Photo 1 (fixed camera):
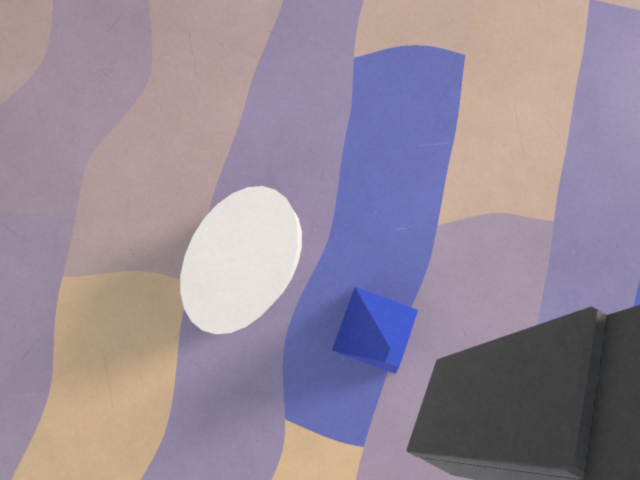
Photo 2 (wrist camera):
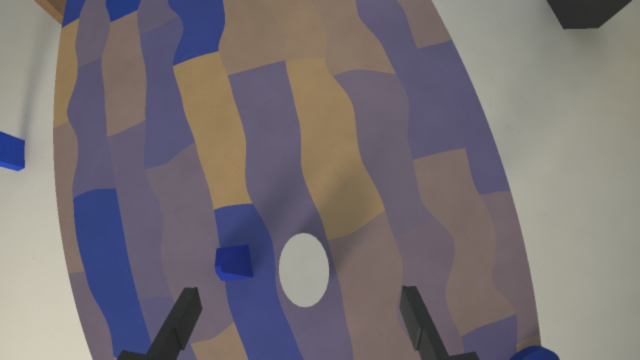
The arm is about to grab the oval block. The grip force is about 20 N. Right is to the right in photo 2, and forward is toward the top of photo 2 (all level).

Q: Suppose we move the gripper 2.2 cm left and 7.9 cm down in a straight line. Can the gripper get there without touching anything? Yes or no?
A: Yes
